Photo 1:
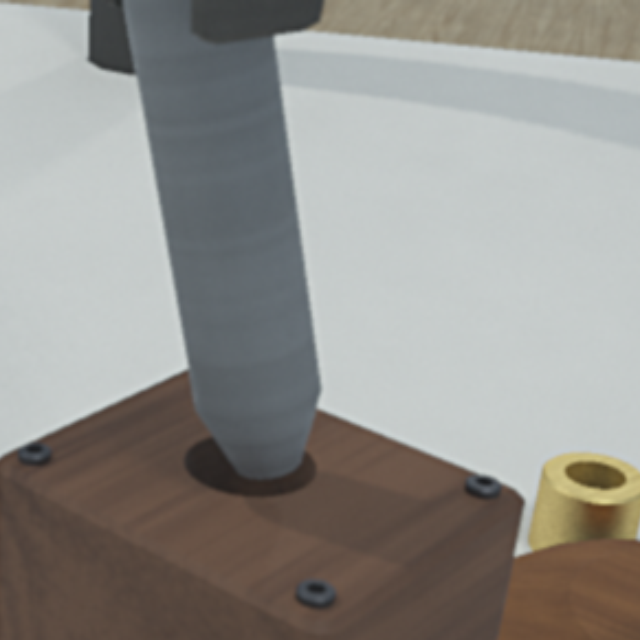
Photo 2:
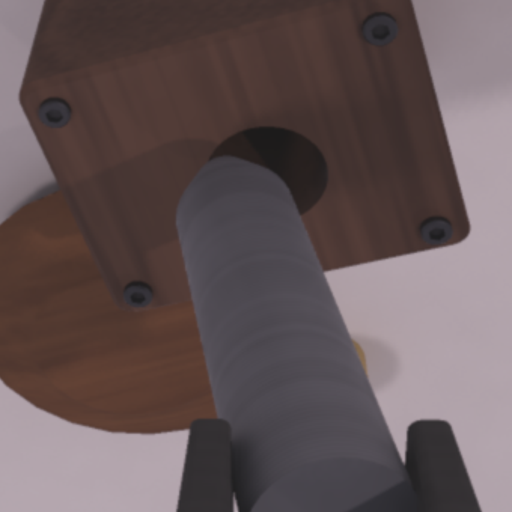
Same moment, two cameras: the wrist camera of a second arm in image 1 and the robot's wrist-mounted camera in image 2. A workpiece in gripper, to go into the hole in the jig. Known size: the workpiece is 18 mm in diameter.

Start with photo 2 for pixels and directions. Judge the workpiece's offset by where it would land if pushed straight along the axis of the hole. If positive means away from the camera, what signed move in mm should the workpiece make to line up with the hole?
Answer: +2.0 mm

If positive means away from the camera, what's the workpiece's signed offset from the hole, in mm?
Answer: -2.0 mm

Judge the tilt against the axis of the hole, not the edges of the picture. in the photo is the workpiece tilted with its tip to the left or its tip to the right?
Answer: left

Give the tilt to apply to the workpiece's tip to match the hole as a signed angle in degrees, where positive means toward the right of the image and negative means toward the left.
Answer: +9°

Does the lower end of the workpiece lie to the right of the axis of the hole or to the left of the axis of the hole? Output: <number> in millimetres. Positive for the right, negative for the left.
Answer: -6.7

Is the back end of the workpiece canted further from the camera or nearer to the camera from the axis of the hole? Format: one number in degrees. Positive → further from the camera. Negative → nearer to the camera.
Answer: -9
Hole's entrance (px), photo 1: (250, 464)
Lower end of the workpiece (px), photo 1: (268, 463)
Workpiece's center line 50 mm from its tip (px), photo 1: (215, 126)
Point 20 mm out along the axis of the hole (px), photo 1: (261, 342)
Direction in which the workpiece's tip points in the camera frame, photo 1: [0.22, 0.86, 0.46]
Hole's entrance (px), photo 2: (266, 176)
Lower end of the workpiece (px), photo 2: (224, 182)
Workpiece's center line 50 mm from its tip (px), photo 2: (286, 379)
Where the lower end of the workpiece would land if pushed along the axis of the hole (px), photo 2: (224, 167)
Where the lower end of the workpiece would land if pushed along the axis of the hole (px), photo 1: (265, 486)

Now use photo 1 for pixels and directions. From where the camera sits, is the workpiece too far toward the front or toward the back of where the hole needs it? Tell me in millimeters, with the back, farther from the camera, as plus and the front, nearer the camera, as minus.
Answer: -6.5 mm

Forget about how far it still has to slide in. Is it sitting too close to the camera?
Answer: Yes

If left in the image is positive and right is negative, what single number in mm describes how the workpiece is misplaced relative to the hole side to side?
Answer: -2.6 mm

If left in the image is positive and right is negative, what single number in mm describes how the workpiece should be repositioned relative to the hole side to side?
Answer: +2.6 mm
